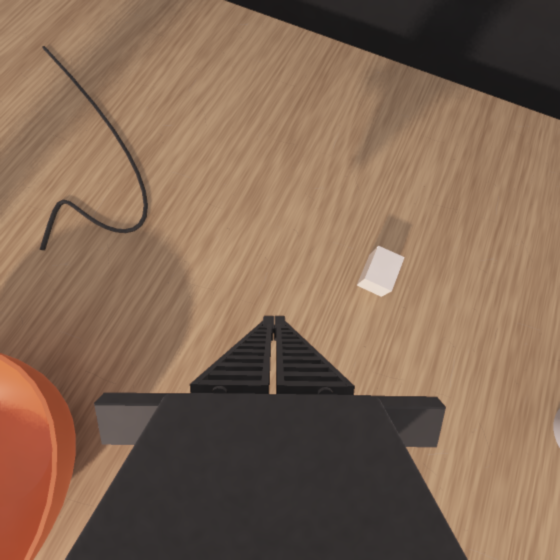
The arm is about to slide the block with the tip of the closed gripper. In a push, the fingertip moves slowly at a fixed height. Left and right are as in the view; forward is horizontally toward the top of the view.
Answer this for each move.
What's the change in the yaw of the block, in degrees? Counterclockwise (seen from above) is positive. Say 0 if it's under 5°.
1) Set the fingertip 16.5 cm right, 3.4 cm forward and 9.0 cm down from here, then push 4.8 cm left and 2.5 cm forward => 0
